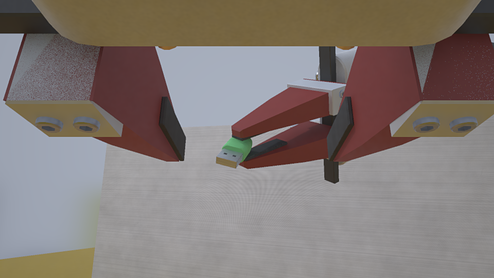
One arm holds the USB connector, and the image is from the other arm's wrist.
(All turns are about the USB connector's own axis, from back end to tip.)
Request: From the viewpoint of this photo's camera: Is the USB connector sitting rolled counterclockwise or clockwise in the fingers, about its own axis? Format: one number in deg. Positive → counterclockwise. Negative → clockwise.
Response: -15
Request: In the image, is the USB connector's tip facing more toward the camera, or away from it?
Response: toward
